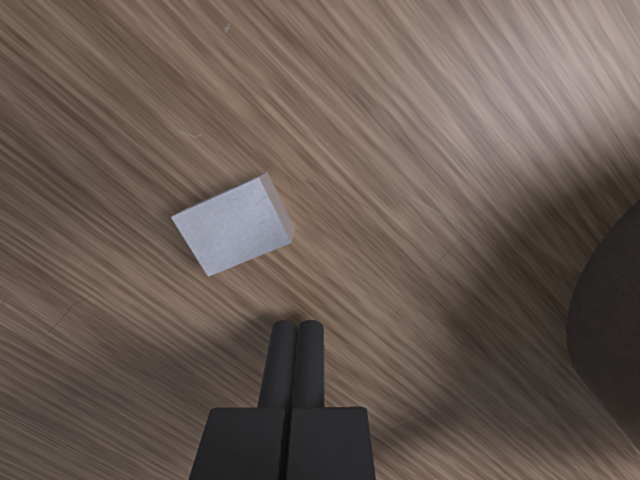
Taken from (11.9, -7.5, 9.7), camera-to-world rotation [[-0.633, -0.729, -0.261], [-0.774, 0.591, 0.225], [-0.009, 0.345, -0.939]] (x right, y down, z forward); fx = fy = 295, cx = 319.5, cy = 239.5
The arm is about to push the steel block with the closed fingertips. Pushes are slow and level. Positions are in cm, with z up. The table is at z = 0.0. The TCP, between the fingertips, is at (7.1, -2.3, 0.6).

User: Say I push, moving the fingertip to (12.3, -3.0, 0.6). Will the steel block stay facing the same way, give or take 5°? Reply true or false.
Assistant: false

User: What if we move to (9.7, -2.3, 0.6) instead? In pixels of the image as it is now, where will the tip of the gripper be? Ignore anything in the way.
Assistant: (250, 285)

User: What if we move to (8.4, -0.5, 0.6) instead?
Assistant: (236, 335)

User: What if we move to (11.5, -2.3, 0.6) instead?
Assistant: (210, 246)

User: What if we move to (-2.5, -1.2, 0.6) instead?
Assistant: (414, 479)
